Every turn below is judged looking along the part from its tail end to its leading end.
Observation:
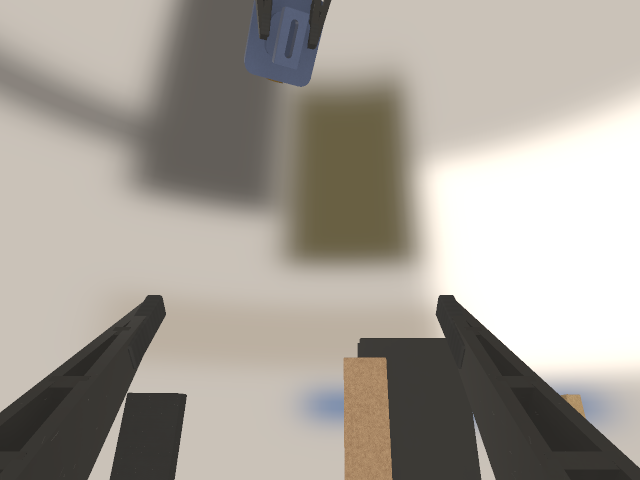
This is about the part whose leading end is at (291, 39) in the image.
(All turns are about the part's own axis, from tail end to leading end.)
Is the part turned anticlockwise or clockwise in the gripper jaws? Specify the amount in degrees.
anticlockwise, 5 degrees
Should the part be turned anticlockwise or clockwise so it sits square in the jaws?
clockwise
